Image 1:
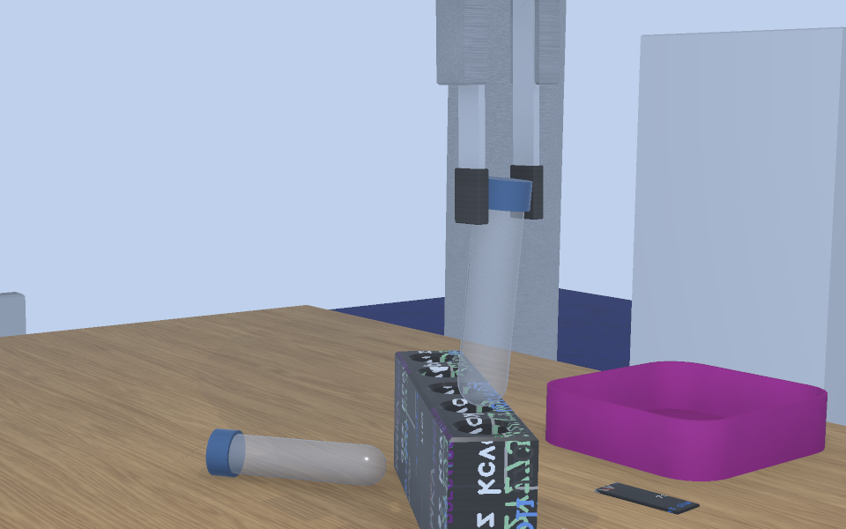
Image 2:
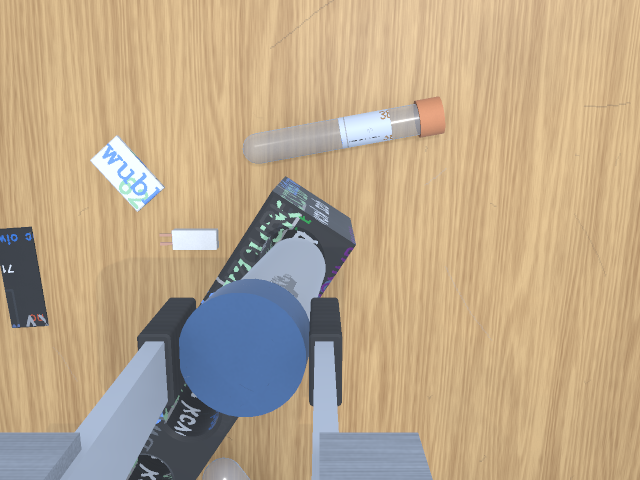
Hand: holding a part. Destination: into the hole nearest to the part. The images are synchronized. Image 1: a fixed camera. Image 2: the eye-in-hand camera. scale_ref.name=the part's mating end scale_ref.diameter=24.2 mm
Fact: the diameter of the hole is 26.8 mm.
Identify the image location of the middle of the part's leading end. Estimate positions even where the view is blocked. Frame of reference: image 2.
[298, 262]

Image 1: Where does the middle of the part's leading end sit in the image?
[480, 405]

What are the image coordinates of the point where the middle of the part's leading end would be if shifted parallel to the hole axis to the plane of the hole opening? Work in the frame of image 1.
[479, 428]

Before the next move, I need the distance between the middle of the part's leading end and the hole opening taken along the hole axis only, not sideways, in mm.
11.5 mm

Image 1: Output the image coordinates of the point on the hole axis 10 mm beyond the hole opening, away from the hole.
[483, 406]

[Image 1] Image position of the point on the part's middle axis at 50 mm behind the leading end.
[489, 303]

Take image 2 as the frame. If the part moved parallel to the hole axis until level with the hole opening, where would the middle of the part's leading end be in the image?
[300, 255]

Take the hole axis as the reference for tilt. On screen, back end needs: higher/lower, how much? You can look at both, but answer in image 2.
Lower, 3°

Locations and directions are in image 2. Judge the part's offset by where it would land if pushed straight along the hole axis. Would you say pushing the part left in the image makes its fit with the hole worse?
No

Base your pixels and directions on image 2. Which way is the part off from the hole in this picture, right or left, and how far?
Right, 4.5 mm

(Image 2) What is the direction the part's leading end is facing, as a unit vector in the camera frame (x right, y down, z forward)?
[0.08, -0.15, 0.99]

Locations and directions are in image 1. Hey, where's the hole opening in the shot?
[483, 426]

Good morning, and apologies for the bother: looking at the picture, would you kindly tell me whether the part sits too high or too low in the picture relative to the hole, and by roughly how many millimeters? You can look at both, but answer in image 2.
Too high, by 2.0 mm

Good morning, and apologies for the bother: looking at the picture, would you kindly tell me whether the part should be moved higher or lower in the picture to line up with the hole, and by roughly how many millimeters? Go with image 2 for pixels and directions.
Lower, by 2.0 mm

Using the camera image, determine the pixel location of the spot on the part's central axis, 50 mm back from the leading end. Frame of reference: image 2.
[280, 291]

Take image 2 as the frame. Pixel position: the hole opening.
[289, 260]

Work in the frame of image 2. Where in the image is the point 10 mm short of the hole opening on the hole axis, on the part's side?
[288, 265]
